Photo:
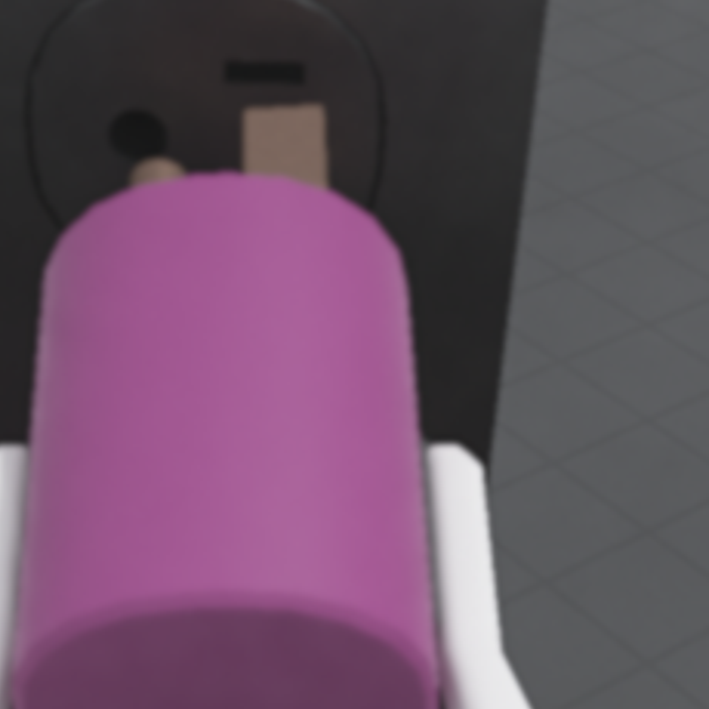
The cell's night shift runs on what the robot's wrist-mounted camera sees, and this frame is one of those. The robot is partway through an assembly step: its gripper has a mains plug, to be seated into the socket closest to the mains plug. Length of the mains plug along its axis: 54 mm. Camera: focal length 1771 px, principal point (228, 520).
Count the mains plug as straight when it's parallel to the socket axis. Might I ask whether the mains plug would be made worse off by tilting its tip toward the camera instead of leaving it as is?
Yes
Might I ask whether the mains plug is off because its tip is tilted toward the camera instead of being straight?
Yes
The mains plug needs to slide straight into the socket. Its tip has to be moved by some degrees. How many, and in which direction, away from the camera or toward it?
15 degrees, away from the camera.
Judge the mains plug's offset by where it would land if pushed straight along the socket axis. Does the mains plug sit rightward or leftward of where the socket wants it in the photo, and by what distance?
Rightward, 2.3 mm
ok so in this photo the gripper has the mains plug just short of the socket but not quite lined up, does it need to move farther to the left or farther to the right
farther to the left
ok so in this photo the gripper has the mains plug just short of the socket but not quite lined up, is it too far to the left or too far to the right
too far to the right
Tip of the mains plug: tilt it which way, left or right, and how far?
4° to the right
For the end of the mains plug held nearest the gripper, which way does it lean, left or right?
right
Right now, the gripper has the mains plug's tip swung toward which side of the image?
Left
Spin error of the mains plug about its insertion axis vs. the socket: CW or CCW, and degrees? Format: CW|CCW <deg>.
CCW 4
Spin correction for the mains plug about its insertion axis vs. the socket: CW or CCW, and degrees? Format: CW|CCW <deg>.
CW 4
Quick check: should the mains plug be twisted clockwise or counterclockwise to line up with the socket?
clockwise
